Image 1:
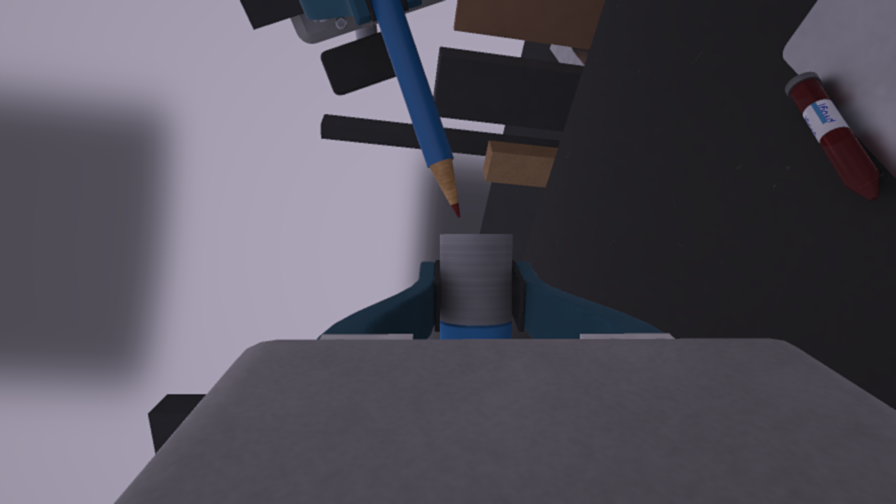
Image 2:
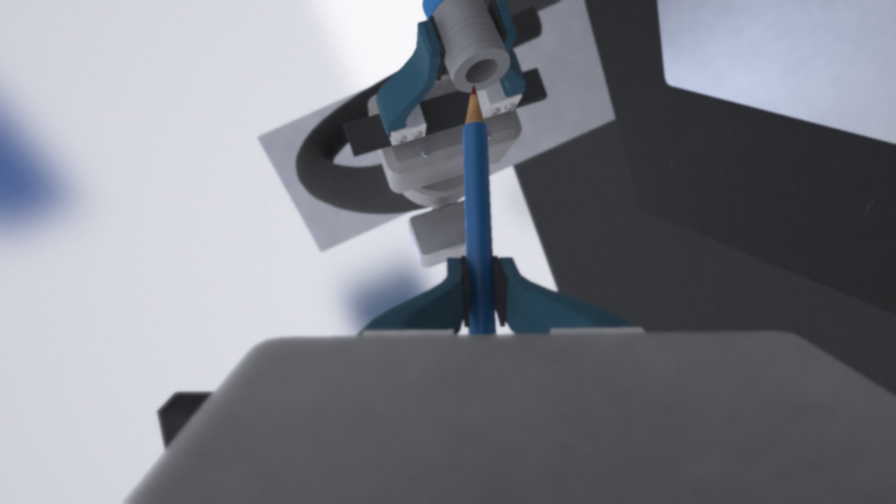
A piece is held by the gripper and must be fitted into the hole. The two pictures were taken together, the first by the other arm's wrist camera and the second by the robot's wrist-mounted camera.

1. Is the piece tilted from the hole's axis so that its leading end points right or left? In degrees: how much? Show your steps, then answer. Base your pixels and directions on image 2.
Leading end at [473, 86]
50 mm back along its center line: [478, 218]
If it were straight, that would be at [528, 210]
The difference has a component of 47.9 px left
At about 3.16 px/mm, that's 47.9 / 3.16 = 15.2 mm
Its tail end leans asin(15.2 / 50) = 18° that way, so its leading end points right
Final answer: 18 degrees right

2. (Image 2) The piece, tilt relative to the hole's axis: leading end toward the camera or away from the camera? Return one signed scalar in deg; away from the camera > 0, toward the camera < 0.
6

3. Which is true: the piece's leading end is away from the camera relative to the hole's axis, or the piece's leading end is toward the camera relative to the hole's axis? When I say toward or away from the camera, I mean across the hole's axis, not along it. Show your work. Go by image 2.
Image 2: leading end at [473, 86], hole at [481, 71]
Image 1: leading end at [459, 217], hole at [475, 234]
Let g be the gap along the axis, d the offset away from image 2's camera, and s the offset to the right in image 2
s ≈ -4.6 mm
In image 2 it looks 3.0 mm out along the axis: 0.83 g + 0.56 d + 0.01 s = 3.0
In image 1 it looks 5.0 mm out along the axis: 1.0 g = 5.0
Solving: g = 5.0 mm, d = -2.0 mm
Final answer: toward
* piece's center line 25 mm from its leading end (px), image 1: [432, 137]
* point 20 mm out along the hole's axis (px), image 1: [475, 166]
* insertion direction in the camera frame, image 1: [0.00, 1.00, 0.03]
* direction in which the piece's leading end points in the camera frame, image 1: [0.32, 0.95, 0.04]
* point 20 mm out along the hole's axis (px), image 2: [502, 117]
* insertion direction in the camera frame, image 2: [-0.33, -0.90, 0.29]
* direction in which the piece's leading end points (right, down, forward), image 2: [-0.01, -0.95, 0.31]
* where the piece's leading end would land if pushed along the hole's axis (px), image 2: [468, 74]
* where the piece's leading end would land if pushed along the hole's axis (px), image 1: [459, 234]

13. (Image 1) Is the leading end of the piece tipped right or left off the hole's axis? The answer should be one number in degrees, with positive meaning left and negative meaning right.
-19

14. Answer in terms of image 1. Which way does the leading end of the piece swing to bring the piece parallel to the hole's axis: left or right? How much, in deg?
19 degrees left

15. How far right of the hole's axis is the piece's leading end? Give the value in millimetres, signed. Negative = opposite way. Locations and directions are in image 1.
-5.0

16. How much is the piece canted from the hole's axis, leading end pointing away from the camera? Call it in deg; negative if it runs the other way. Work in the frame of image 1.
1

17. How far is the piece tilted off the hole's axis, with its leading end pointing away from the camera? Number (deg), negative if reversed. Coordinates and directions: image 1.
1
